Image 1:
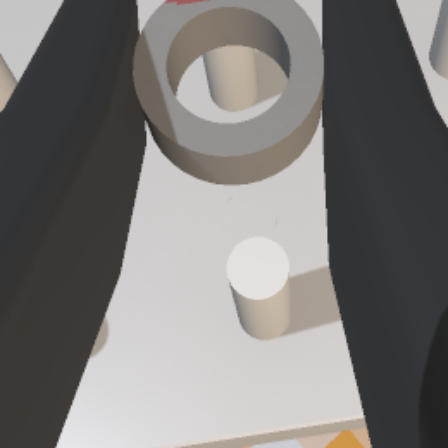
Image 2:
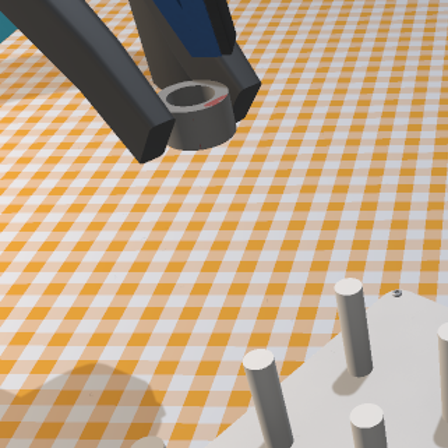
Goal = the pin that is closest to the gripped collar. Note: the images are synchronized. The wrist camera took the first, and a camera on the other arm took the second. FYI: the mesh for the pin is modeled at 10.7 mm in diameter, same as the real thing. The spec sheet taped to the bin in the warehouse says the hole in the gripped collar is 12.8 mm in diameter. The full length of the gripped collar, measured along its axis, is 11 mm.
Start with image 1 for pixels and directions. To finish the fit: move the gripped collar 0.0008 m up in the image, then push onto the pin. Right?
Not yet. That move goes the wrong way. Move the gripped collar 0.0008 m down in the image. Then guide it straight on.
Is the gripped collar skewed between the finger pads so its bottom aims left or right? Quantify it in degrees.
0 degrees
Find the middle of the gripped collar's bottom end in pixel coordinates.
(233, 99)
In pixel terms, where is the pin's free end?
(257, 267)
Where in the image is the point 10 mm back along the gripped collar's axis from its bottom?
(229, 67)
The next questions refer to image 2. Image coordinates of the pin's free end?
(258, 359)
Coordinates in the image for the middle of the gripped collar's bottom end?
(200, 133)
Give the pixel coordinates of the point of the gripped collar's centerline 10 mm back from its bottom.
(191, 99)
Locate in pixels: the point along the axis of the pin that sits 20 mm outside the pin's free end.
(246, 314)
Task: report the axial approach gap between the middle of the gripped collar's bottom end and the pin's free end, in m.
0.0852
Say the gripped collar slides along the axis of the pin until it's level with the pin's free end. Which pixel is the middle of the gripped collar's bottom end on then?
(259, 360)
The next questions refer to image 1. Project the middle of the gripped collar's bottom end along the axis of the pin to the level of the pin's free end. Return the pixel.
(258, 263)
